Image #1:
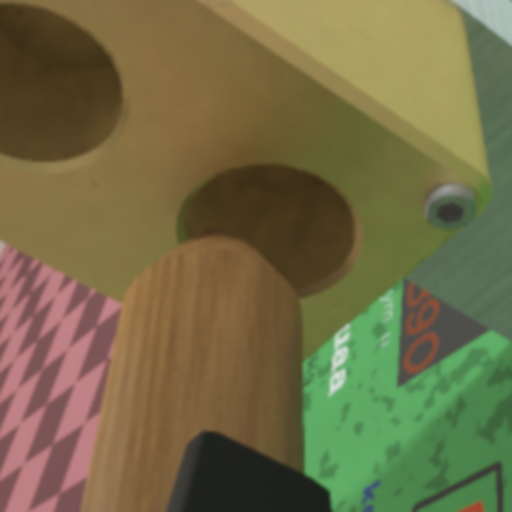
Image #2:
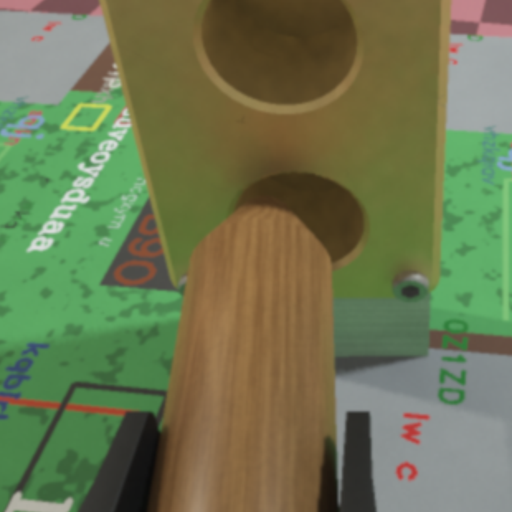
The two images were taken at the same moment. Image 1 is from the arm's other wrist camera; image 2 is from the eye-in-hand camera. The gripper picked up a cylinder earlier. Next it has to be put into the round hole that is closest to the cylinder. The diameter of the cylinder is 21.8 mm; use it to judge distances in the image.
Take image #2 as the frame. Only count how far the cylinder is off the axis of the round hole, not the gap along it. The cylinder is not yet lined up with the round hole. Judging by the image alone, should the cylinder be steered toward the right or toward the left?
Toward the right
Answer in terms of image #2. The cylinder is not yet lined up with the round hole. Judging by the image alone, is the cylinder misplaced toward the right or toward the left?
Toward the left
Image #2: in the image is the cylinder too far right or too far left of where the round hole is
too far left
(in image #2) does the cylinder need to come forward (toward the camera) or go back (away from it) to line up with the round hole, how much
back, 3 mm
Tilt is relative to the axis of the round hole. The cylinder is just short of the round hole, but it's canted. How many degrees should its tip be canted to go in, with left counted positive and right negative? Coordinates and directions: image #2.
-5°
